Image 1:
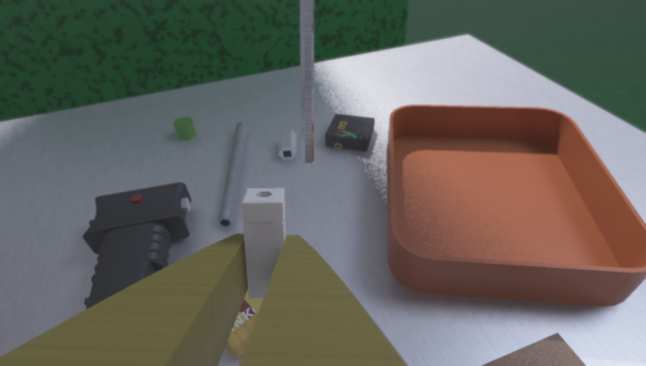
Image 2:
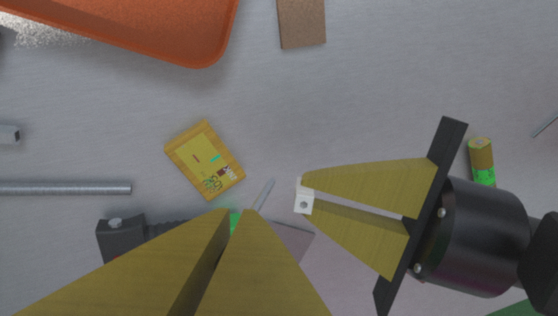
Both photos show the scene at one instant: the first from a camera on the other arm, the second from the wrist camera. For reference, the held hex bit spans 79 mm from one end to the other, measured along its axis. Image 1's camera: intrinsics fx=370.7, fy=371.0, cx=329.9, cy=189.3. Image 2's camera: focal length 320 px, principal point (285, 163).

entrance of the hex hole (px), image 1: (263, 194)
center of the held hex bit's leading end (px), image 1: (307, 162)
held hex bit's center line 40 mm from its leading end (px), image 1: (307, 25)
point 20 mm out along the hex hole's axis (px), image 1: (260, 120)
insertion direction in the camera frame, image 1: [-0.02, 0.93, 0.37]
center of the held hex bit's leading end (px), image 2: (272, 180)
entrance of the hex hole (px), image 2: (303, 204)
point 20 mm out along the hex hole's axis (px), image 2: (303, 221)
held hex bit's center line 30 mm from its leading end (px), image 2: (259, 202)
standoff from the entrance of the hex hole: 3 mm
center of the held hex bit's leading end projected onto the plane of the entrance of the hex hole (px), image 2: (272, 178)
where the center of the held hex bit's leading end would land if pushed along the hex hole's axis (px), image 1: (307, 172)
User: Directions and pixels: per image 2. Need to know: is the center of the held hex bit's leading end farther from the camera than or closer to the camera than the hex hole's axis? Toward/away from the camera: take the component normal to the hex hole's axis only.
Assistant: closer
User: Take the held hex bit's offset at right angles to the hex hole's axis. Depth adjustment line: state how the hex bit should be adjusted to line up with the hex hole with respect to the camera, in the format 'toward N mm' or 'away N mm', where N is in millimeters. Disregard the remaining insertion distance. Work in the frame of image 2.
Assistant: away 13 mm
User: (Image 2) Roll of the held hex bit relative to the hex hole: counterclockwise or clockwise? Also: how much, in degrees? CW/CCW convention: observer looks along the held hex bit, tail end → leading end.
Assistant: Unclear from this view: probably between 5.0 deg clockwise and 27.0 deg counterclockwise. A closer look or another angle would help.
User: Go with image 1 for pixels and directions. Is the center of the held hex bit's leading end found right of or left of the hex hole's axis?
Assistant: right
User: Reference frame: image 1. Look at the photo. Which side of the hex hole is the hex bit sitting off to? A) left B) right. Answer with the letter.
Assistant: B
